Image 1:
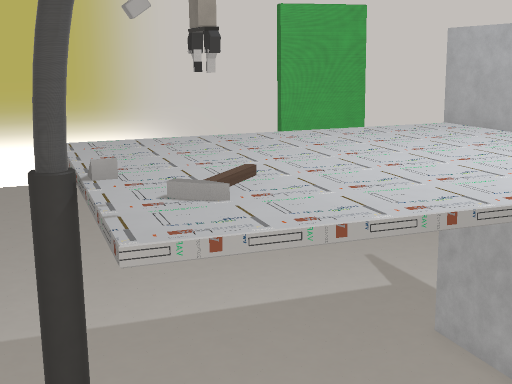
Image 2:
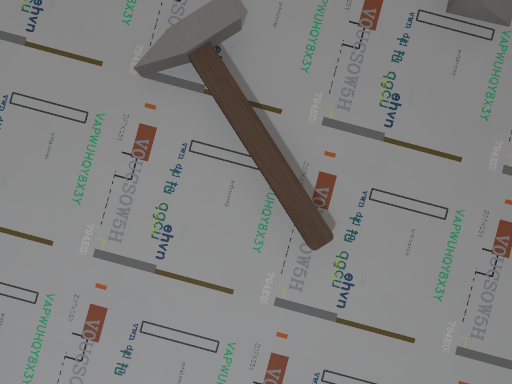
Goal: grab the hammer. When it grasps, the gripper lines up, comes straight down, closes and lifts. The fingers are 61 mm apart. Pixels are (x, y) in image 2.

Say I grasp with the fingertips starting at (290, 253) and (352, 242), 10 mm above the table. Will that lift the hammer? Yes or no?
No
